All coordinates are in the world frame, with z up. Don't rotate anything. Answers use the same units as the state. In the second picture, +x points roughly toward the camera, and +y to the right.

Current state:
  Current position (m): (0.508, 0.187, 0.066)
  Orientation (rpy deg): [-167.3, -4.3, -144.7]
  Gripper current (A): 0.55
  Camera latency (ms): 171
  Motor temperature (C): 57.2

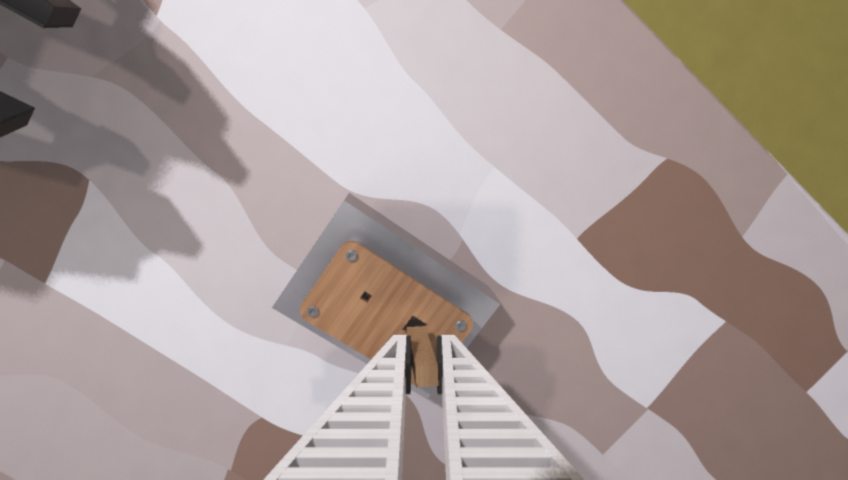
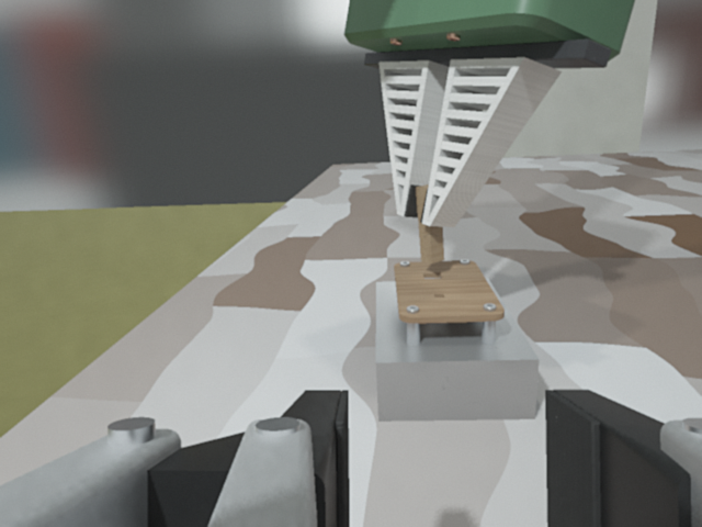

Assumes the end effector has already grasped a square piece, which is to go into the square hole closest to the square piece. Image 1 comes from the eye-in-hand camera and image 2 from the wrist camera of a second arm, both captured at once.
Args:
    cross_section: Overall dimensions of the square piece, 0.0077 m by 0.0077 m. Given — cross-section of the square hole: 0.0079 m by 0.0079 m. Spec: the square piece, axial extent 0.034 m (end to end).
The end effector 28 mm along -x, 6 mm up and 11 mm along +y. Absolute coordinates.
(0.480, 0.198, 0.072)
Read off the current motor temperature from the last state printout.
57.2 C
